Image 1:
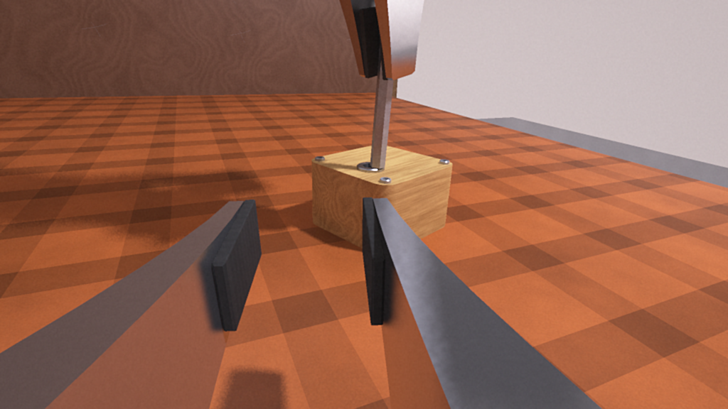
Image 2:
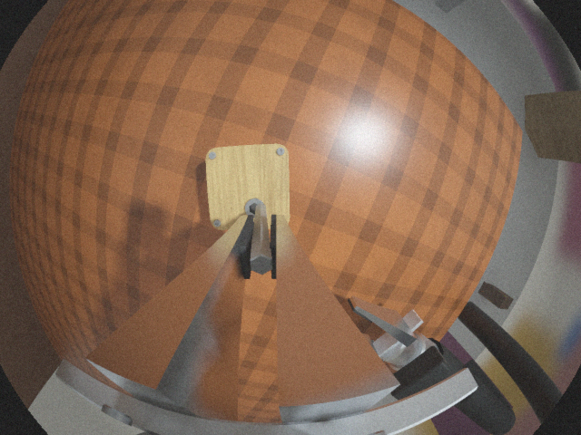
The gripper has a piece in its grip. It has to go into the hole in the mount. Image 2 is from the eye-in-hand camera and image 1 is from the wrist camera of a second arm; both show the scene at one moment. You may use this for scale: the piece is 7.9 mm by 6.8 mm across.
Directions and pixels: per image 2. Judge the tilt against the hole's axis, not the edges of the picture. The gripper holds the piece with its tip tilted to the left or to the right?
The tip is tilted to the left.
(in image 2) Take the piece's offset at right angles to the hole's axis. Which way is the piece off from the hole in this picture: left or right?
right
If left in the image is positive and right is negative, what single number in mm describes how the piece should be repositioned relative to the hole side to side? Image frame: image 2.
+5 mm
